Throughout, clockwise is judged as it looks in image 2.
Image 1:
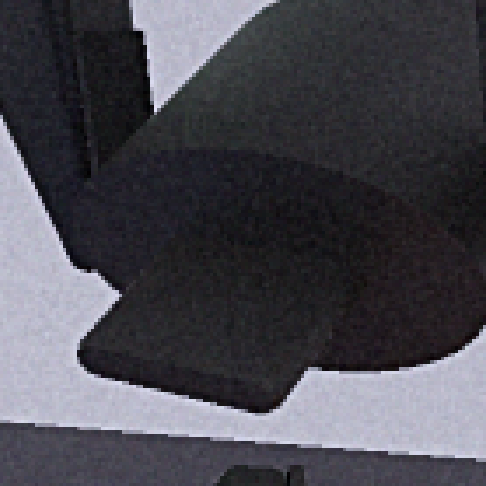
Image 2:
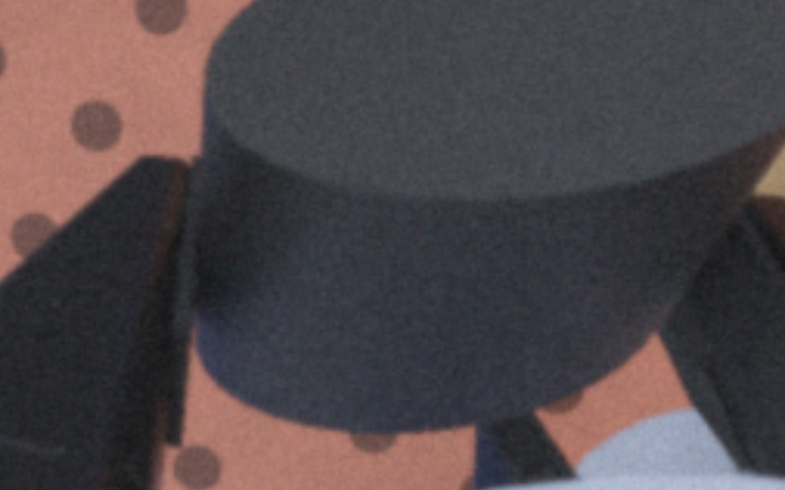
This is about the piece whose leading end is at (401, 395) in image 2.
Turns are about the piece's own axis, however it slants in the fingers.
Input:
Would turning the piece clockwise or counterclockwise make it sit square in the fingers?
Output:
Clockwise
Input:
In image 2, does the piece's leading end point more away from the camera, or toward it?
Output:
Away
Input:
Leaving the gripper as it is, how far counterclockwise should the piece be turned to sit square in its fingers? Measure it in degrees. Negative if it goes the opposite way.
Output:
-16
